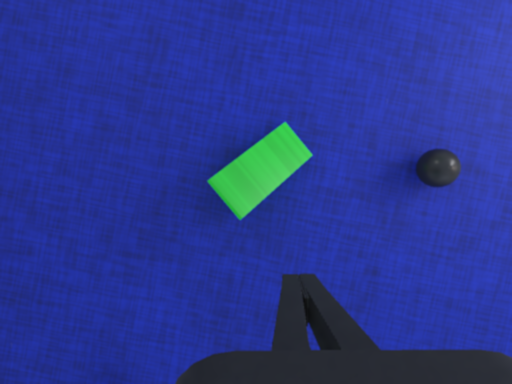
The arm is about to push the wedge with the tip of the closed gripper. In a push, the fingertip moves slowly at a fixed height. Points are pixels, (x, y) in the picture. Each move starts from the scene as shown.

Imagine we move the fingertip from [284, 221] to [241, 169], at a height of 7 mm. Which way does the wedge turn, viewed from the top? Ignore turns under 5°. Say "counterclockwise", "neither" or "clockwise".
clockwise

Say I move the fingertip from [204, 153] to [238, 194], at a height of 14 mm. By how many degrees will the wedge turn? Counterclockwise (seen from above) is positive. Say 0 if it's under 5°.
43

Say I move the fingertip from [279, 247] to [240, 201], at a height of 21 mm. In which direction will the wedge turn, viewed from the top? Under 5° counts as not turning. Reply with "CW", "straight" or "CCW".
CW

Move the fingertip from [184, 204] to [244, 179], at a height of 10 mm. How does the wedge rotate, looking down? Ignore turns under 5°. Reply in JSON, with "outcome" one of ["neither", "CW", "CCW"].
{"outcome": "neither"}
